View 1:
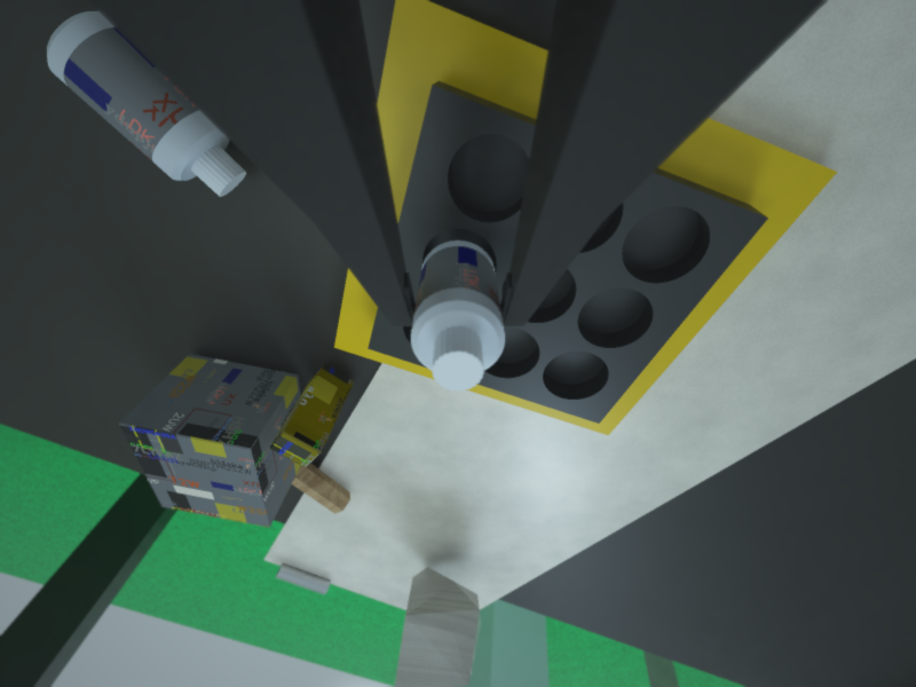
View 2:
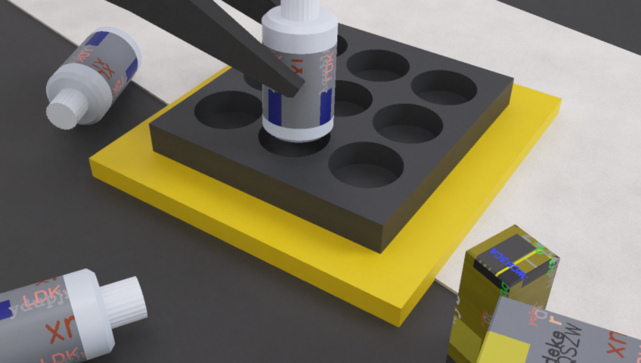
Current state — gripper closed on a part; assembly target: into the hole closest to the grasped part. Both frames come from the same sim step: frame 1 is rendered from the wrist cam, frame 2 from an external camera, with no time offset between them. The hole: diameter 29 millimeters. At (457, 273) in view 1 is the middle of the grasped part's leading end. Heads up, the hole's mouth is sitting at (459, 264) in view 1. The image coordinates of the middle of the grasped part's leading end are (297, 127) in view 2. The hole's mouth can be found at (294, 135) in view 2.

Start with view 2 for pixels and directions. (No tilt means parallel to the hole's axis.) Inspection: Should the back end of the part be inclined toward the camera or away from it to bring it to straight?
The back end should be inclined 6° toward the camera.

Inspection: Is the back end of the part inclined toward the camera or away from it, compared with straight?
The back end is inclined 6° away from the camera.

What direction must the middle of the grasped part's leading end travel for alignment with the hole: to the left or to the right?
left

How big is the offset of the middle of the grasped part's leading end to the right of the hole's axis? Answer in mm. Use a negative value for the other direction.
+1

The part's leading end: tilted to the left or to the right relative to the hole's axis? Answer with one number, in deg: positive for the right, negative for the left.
-1

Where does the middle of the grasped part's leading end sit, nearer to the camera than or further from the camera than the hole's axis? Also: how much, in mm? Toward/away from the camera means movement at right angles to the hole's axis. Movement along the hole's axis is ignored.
0 mm

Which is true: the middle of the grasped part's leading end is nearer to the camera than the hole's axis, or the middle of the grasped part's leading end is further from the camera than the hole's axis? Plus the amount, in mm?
0 mm
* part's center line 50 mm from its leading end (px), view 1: (457, 352)
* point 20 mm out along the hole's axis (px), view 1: (452, 289)
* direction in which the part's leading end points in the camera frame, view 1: [0.00, -0.59, 0.81]
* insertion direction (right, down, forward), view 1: [0.11, -0.59, 0.80]
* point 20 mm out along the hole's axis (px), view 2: (293, 92)
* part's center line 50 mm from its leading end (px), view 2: (300, 5)
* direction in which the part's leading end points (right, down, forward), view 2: [-0.03, 0.84, 0.54]
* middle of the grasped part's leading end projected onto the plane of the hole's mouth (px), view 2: (298, 136)
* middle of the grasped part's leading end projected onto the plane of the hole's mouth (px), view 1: (459, 268)
